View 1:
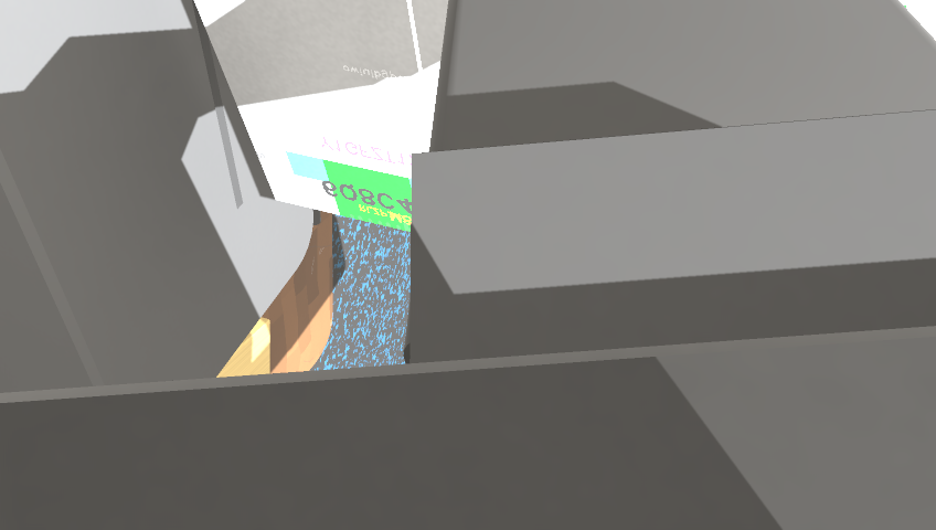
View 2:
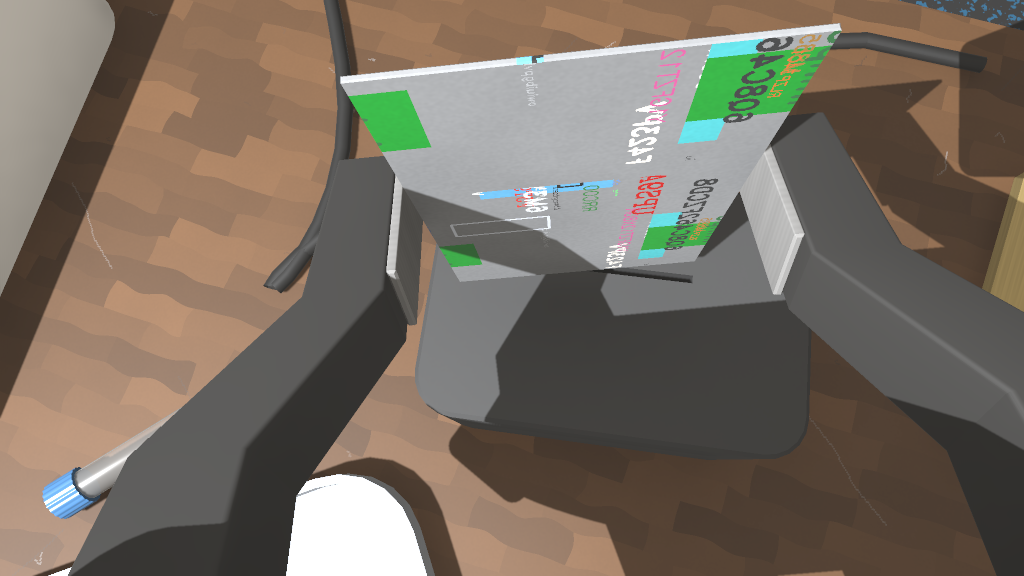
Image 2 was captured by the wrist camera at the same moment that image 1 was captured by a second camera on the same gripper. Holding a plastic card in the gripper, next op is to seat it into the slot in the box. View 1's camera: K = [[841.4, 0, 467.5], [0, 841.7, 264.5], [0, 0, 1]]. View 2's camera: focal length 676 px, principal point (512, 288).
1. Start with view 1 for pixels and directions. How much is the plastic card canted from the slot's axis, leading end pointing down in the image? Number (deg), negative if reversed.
2

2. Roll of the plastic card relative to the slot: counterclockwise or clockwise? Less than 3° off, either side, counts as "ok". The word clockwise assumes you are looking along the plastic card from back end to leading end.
Counterclockwise

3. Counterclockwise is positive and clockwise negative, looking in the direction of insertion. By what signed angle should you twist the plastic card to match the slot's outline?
-12°

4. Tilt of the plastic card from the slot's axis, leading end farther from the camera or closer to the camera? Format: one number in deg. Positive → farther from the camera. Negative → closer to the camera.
2

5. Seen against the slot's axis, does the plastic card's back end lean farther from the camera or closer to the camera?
Closer

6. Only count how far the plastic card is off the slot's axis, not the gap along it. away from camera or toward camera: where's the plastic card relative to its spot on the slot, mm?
toward camera, 1.8 mm
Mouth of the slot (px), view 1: (209, 62)
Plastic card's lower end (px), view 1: (226, 75)
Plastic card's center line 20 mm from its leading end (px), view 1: (350, 100)
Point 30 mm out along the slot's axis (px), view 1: (396, 104)
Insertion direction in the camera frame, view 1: [-0.94, -0.25, 0.23]
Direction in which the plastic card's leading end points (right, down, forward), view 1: [-0.94, -0.23, 0.26]
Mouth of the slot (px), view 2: (575, 265)
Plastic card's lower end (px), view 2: (575, 270)
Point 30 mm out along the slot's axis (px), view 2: (583, 222)
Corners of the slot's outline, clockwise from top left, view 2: (464, 248), (690, 275), (690, 283), (463, 256)
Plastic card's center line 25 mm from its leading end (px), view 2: (577, 235)
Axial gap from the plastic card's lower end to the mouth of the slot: 4.2 mm
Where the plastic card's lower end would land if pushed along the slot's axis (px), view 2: (575, 274)
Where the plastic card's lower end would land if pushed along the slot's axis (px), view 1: (200, 70)

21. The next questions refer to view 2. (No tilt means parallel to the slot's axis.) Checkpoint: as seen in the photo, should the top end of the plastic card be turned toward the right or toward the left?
right

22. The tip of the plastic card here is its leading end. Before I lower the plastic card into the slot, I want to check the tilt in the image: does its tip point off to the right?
Yes
